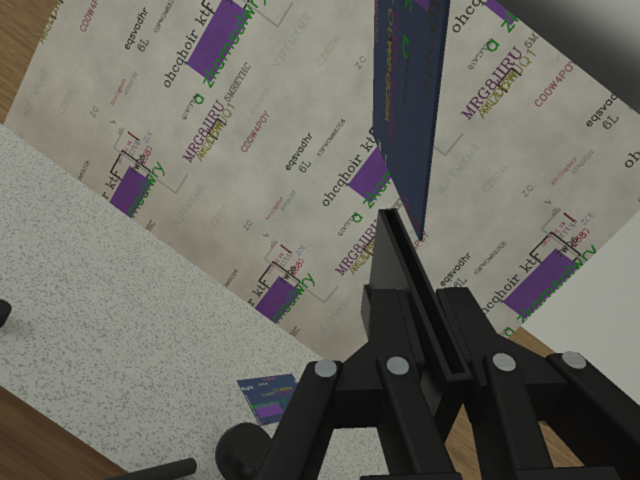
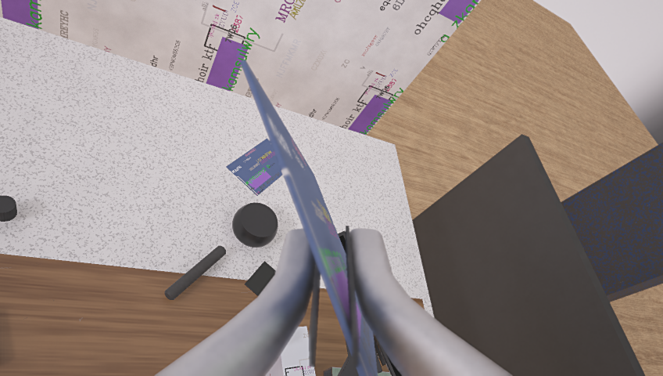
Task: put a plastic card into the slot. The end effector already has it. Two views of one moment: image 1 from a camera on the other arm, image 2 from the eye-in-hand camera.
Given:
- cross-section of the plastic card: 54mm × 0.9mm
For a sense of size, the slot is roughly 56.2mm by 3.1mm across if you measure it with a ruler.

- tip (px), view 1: (393, 179)
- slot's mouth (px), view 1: (417, 276)
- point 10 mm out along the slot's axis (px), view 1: (423, 248)
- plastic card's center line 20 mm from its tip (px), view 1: (396, 111)
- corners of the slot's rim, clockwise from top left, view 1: (383, 210), (393, 210), (465, 372), (451, 374)
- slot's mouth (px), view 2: (369, 305)
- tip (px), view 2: (340, 244)
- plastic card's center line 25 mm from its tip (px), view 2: (335, 241)
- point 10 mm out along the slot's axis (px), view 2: (372, 308)
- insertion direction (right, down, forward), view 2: [0.01, 0.17, 0.98]
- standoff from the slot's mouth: 13.7 mm
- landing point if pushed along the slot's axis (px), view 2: (340, 245)
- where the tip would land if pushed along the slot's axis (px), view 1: (387, 217)
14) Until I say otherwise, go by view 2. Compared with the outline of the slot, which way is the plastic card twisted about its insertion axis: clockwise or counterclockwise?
It's twisted clockwise.
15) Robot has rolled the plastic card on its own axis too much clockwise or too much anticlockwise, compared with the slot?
clockwise
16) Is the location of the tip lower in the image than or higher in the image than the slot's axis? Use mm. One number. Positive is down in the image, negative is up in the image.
-22.2
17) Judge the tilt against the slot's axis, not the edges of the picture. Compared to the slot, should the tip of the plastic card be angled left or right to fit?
Left.
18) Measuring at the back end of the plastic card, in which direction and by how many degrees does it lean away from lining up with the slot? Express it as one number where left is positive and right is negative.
+4°
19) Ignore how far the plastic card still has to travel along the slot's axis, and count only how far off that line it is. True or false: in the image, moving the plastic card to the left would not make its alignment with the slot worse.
False
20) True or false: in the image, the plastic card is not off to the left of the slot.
False
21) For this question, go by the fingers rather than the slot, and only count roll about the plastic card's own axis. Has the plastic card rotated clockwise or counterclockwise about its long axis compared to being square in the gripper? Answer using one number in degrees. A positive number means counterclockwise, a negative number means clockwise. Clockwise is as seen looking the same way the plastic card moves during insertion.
22
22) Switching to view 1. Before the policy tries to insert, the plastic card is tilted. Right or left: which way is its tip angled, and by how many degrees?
Right, 4 degrees
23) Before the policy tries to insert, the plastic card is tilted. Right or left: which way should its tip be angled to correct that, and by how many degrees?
Left, 4 degrees
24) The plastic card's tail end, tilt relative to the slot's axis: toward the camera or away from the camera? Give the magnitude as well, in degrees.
0°
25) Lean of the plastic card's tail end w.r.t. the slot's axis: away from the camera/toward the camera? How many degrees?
0°
